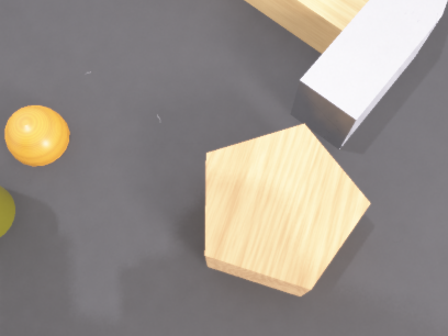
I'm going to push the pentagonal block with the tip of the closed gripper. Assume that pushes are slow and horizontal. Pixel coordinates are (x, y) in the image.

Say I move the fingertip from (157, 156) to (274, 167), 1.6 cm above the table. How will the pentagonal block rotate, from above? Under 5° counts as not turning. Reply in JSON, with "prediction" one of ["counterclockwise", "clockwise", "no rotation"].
{"prediction": "clockwise"}

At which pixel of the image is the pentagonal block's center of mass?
(275, 212)

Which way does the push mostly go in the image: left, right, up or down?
right
